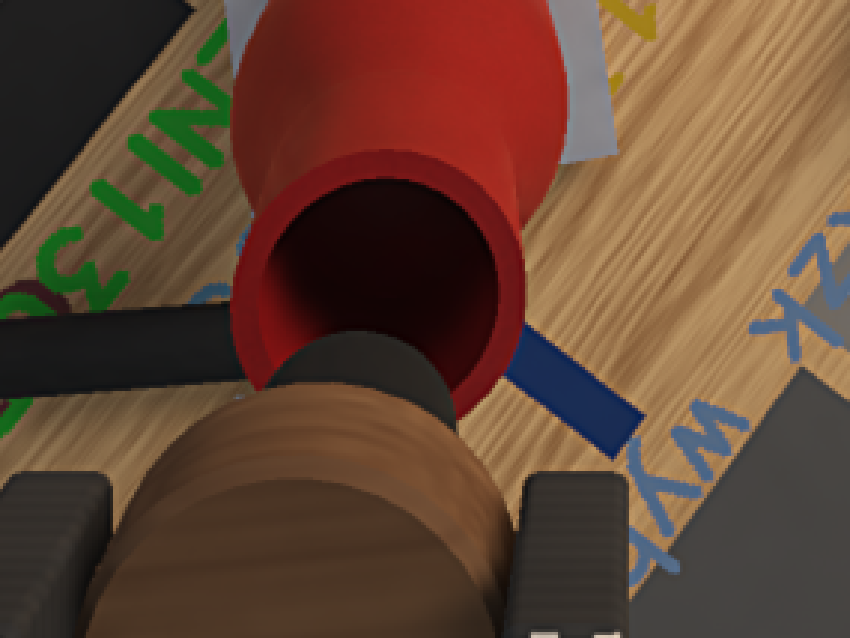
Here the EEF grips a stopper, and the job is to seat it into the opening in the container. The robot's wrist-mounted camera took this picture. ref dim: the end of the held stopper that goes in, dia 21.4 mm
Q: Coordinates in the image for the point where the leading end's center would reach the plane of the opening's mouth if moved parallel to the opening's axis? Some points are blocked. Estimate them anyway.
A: (362, 376)

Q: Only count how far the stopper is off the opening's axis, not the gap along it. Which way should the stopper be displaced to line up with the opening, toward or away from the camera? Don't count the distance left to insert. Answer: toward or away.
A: toward

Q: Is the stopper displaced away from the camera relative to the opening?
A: Yes

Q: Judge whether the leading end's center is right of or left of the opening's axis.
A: left

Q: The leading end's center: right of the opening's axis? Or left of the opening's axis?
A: left

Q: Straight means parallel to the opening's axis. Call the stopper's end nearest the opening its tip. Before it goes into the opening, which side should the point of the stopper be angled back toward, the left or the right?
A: It should be angled back toward the left.

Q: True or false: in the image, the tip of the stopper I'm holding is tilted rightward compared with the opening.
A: True

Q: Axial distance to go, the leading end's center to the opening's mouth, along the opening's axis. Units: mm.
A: 11 mm

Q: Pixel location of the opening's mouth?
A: (380, 299)

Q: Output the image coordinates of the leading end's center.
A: (355, 431)

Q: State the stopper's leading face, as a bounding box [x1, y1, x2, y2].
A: [254, 331, 457, 531]

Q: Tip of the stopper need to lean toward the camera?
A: No

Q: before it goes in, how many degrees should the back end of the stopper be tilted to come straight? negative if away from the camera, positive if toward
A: +5°

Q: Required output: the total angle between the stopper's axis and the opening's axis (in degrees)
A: 7°
